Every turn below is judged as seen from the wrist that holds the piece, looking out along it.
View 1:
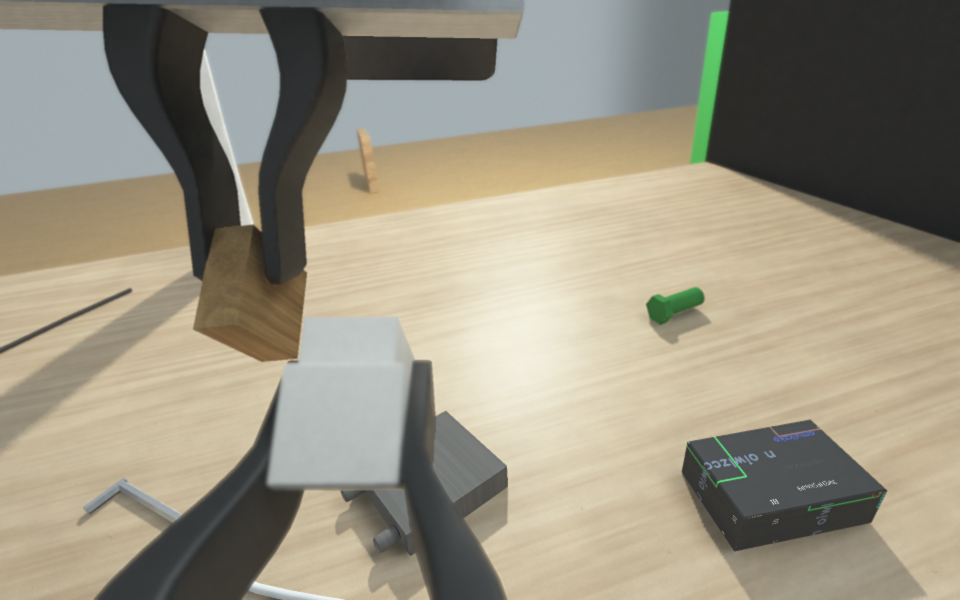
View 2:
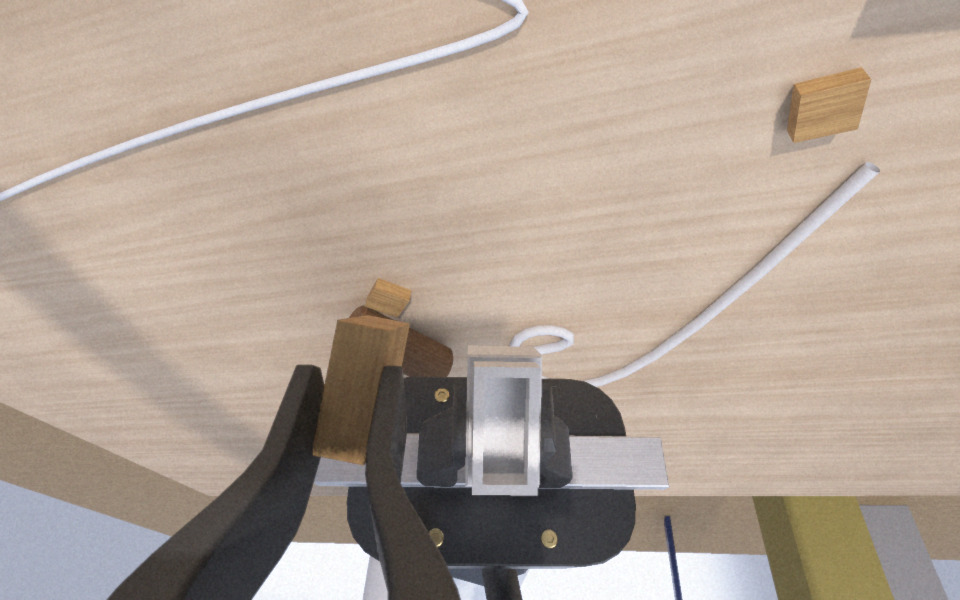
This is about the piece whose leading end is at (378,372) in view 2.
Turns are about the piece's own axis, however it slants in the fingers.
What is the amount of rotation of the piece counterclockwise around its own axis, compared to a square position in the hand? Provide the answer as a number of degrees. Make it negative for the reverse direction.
-10

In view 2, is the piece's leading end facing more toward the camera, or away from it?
away

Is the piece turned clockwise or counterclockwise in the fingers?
clockwise
